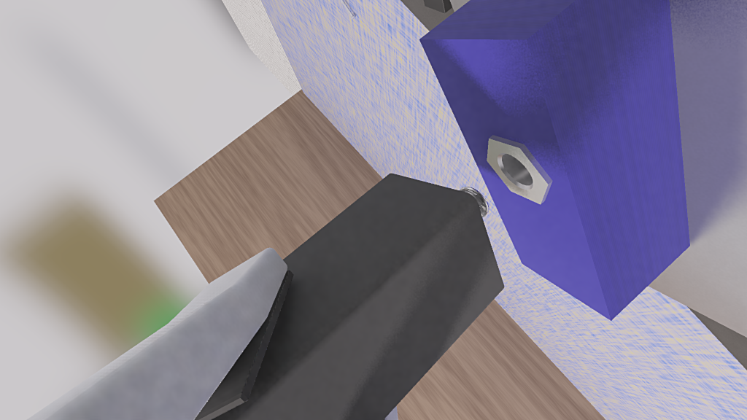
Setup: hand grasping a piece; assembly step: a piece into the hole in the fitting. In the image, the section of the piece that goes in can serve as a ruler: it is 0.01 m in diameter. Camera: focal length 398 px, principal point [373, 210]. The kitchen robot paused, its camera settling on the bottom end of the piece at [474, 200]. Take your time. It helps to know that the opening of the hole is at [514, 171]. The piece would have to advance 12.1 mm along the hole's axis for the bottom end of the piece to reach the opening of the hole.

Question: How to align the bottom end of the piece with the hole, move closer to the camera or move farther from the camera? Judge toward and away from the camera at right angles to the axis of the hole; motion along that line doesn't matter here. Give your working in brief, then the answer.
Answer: Tip at [474, 200], hole at [514, 171]
Gap along the axis ≈ 12.1 mm
Pushed straight in, it lands at [507, 172]
Its miss has a component of 6.2 px farther from the camera
Scale that way ≈ 1.62 px/mm
Offset = 6.2 / 1.62 = 3.8 mm
So: Closer
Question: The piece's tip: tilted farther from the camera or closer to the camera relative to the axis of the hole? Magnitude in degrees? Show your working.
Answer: If it were straight, the piece would be seen about 72° from end-on
It's seen about 58° from end-on
Its tail end leans 72 - 58 = 14° closer to the camera, so its tip points farther from the camera
So: Farther, 14 degrees
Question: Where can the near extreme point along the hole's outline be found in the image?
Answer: [522, 165]
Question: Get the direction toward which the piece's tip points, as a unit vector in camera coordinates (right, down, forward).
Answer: [0.72, -0.60, 0.36]
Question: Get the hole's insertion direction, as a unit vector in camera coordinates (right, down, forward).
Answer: [0.77, -0.63, 0.12]
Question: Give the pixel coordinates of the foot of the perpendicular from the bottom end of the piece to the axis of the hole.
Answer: [481, 200]
